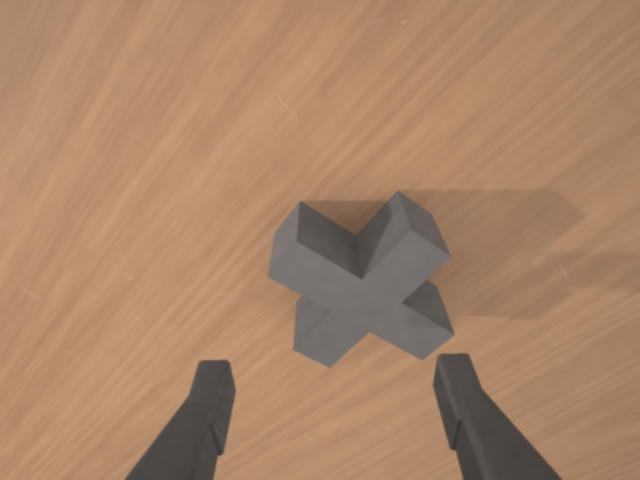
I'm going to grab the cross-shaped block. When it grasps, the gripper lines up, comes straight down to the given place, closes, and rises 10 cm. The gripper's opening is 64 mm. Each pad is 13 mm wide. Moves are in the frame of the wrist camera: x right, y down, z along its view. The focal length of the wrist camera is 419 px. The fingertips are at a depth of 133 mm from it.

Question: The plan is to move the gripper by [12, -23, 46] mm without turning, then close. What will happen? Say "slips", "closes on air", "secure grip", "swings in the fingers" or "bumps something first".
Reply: secure grip

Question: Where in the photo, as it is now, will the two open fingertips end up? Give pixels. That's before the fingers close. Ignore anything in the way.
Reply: [282, 287] and [432, 282]

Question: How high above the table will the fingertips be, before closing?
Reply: 15 mm
